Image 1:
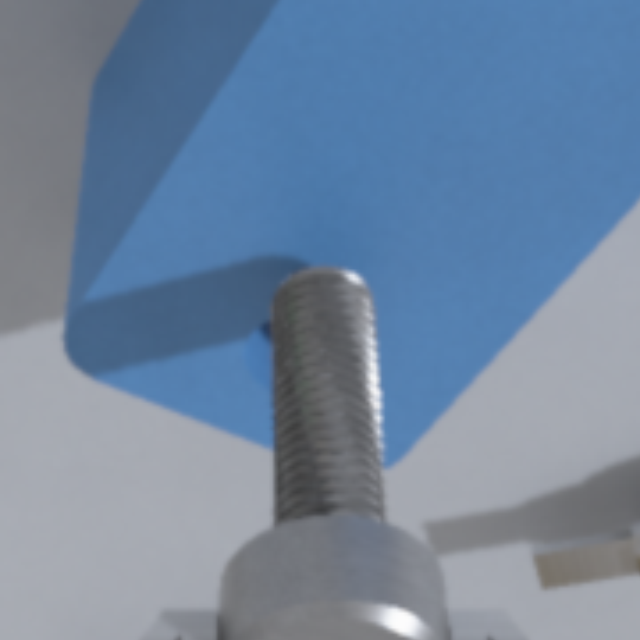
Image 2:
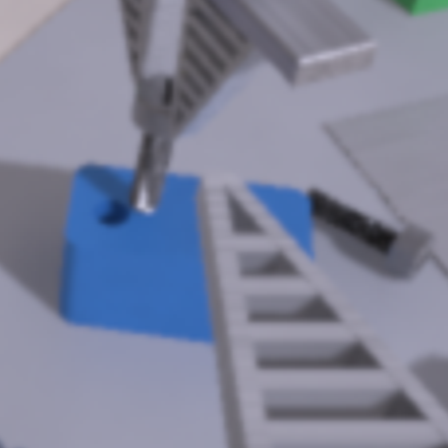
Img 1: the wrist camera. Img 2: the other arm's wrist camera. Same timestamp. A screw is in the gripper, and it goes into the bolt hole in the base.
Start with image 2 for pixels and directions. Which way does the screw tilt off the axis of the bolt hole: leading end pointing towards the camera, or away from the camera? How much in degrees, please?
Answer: 0°
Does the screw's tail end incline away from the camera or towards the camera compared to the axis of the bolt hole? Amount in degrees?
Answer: 0°
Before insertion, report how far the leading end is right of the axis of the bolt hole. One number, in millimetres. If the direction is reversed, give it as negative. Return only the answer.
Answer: 8
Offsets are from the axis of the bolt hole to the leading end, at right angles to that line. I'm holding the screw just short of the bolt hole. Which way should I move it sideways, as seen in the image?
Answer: Left.
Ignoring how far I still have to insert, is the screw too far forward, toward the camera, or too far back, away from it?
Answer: It's too far back.
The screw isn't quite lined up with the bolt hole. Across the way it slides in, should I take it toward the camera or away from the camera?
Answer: toward
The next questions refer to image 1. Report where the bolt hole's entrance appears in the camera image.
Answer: x=302, y=356
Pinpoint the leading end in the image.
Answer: x=322, y=302
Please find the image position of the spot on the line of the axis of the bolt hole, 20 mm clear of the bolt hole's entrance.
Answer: x=300, y=549
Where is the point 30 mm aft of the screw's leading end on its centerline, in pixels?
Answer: x=332, y=606
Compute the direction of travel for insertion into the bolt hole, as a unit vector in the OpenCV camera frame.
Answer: [0.00, -0.81, 0.58]
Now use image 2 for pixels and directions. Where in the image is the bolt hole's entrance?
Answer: x=111, y=212
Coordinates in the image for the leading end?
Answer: x=143, y=202
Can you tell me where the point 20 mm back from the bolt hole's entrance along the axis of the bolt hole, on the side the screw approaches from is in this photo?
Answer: x=119, y=155
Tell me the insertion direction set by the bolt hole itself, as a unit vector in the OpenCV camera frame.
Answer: [-0.01, 0.71, 0.71]
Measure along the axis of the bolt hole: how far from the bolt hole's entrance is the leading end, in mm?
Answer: 2 mm
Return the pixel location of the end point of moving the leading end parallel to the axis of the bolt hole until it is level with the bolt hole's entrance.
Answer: x=142, y=209
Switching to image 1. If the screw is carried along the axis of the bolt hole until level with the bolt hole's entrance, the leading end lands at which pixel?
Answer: x=322, y=280
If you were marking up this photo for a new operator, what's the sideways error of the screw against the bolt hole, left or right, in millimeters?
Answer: Right, 1 mm
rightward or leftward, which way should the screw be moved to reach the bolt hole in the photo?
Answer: leftward
